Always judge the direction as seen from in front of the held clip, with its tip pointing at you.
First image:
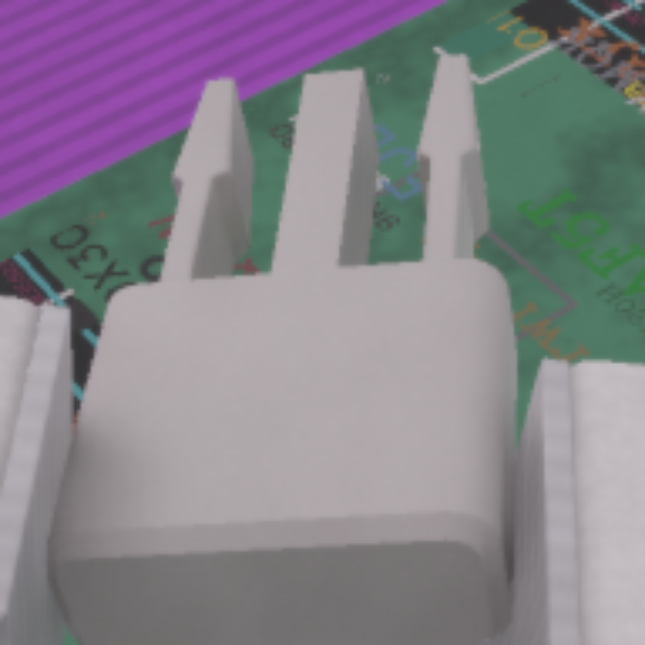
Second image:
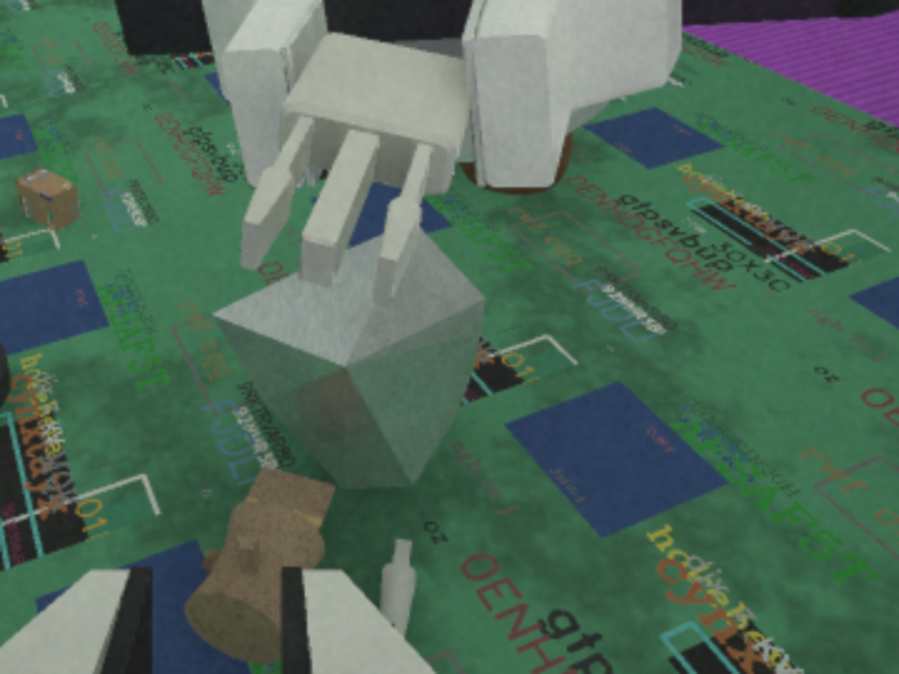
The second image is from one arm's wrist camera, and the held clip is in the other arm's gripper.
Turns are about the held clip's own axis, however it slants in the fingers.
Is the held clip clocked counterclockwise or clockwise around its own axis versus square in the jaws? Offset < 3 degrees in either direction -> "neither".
clockwise
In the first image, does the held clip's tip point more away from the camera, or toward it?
away
